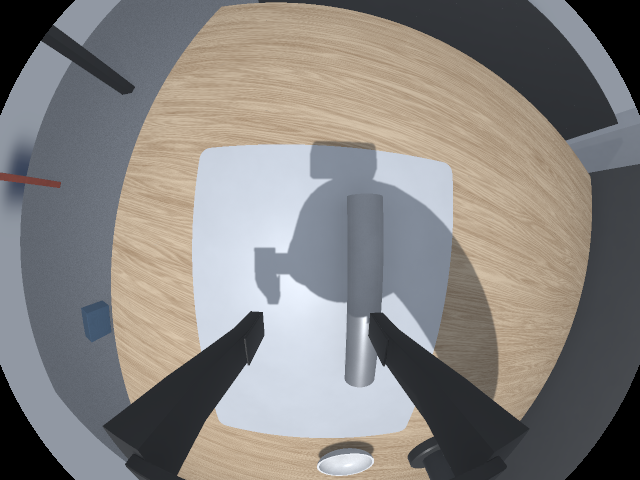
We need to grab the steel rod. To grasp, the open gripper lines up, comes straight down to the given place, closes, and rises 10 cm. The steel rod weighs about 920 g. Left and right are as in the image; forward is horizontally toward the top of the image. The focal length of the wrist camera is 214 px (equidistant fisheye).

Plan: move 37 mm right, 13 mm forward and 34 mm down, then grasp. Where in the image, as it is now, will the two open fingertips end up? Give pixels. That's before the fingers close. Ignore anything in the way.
(315, 294) and (400, 292)

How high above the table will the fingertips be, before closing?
12 mm

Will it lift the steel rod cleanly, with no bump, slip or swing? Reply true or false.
true

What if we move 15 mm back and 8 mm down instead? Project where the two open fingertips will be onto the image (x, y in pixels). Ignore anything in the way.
(267, 336) and (365, 337)

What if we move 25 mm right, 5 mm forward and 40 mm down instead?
(302, 300) and (385, 299)

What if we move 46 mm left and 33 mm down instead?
(224, 304) and (307, 309)

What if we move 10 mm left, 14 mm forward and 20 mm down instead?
(256, 297) and (351, 299)

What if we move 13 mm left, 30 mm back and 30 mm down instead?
(260, 338) and (344, 341)

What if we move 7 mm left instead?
(255, 323) and (360, 325)

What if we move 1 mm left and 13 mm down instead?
(265, 317) and (363, 318)
